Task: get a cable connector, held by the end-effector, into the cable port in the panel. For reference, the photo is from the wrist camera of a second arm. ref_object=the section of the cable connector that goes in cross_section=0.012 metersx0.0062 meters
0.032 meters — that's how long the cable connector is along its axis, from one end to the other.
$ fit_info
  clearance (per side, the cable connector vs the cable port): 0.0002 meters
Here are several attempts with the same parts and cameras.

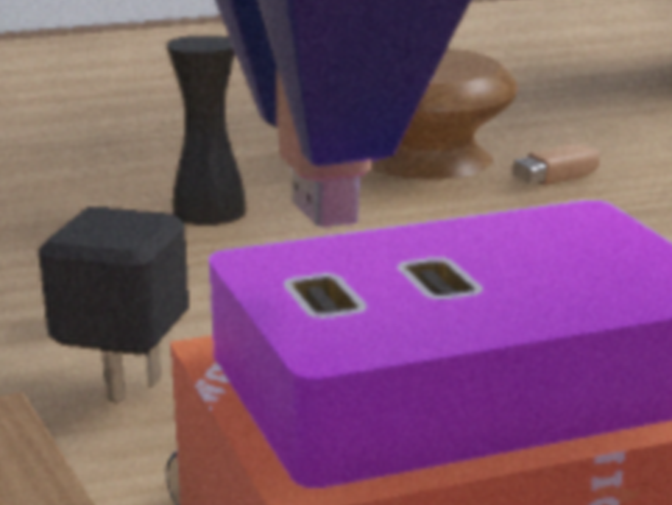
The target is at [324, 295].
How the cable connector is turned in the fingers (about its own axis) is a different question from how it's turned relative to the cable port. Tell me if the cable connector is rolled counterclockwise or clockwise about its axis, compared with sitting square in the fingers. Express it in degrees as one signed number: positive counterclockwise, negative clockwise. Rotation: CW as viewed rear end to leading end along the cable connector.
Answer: 0

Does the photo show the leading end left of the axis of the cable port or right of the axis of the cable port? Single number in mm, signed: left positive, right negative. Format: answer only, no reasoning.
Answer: 0.0
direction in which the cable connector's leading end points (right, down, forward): [0.01, 0.87, 0.50]

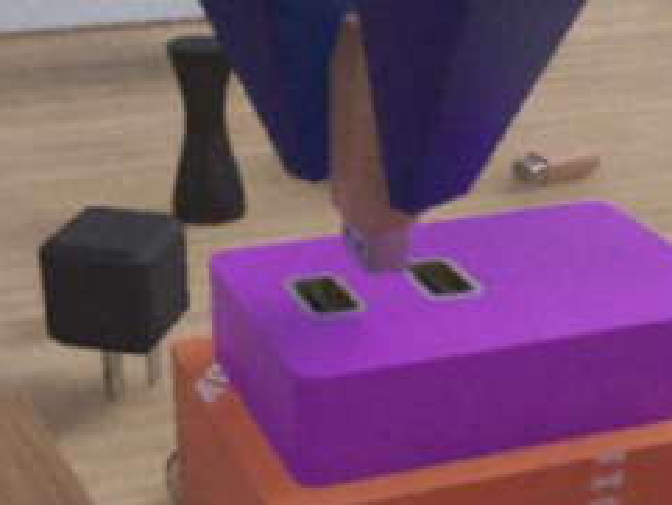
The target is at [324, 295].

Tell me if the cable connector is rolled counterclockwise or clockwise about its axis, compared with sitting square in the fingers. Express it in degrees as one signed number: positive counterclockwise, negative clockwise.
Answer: -27

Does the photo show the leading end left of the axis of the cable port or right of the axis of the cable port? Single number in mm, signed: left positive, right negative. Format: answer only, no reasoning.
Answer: -7.0
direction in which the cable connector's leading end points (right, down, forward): [0.01, 0.86, 0.50]

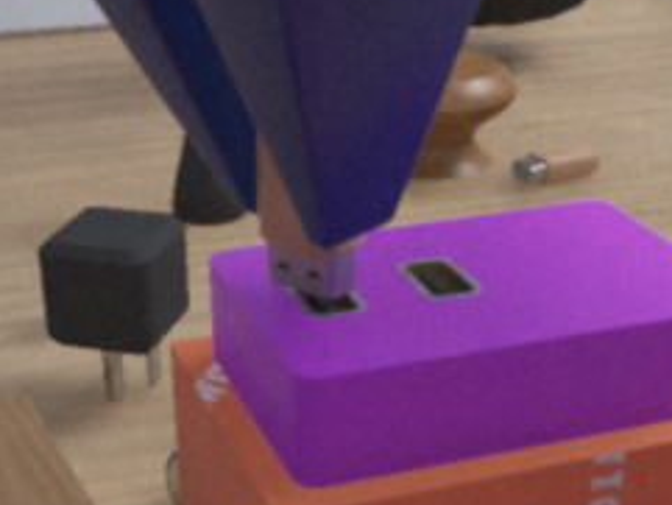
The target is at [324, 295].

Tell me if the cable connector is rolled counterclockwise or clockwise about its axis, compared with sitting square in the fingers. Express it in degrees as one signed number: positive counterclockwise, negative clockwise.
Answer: +18

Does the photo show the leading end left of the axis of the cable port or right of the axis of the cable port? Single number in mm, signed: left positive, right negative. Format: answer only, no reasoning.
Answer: +1.8
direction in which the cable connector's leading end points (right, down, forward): [0.01, 0.87, 0.50]

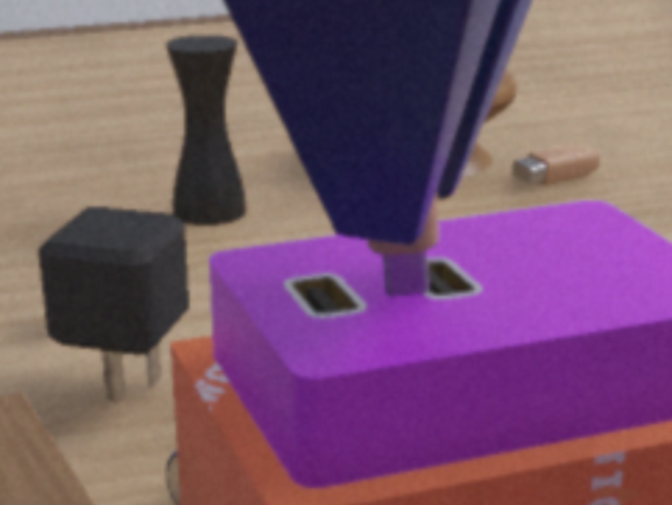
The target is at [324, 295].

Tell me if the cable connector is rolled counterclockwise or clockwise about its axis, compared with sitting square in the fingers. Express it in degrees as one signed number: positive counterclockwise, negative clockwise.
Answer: +18

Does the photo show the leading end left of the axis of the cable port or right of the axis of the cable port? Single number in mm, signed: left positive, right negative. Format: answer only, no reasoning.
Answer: -11.8
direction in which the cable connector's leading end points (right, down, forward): [0.12, 0.84, 0.53]

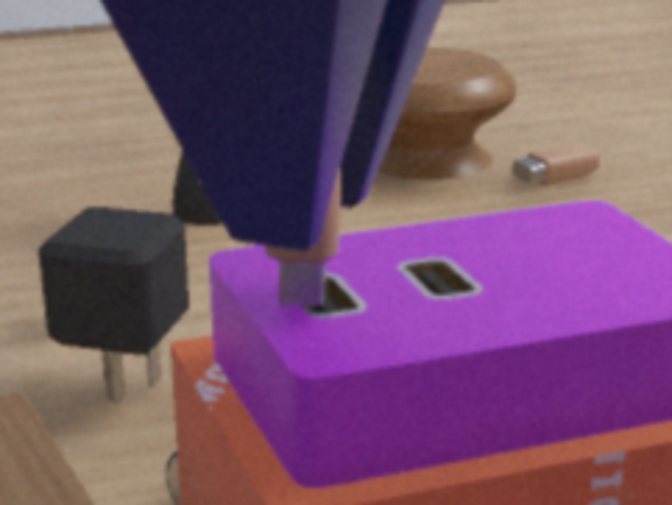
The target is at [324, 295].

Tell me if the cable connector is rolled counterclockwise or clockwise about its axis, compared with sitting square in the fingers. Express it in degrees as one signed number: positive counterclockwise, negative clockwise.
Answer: +20

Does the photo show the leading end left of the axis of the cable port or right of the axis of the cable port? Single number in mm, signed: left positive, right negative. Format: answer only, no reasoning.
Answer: +3.1
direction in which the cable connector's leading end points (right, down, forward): [0.01, 0.88, 0.48]

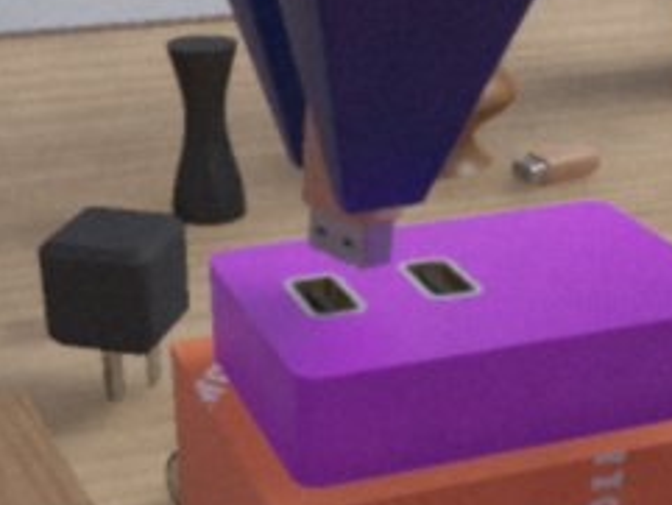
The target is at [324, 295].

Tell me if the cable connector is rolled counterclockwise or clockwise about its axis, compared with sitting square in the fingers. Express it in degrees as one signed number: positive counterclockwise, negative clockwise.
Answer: +23

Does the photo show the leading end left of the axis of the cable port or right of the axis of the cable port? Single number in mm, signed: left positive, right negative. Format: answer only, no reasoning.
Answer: -3.5
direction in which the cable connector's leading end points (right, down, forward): [-0.06, 0.88, 0.48]

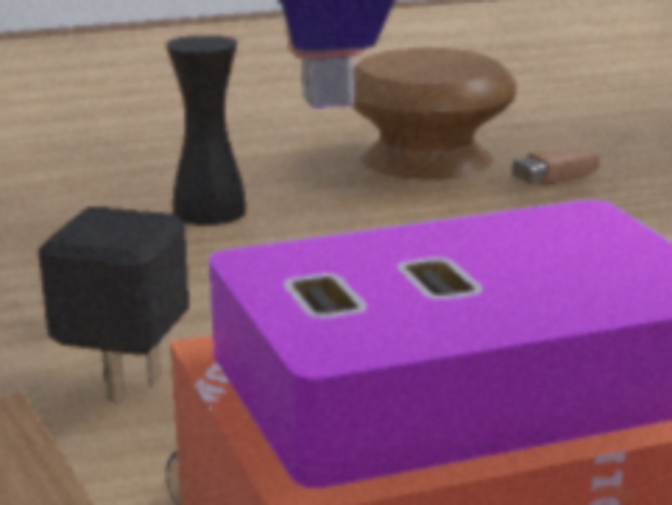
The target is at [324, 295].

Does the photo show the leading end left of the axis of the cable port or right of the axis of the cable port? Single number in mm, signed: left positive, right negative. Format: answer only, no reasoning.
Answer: -0.5
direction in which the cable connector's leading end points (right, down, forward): [0.05, 0.93, 0.37]

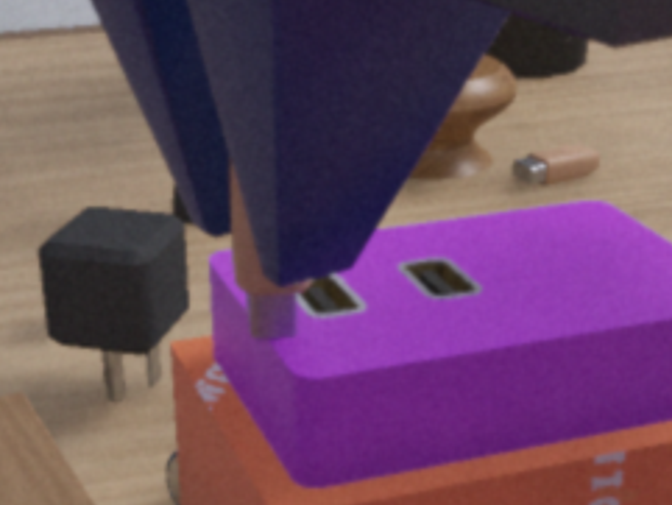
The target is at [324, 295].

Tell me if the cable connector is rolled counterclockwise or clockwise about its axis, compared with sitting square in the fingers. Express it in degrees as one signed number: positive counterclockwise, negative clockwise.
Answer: -26

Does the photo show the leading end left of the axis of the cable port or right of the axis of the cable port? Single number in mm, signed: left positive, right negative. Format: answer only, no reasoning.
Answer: +7.5
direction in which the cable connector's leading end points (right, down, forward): [-0.01, 0.85, 0.52]
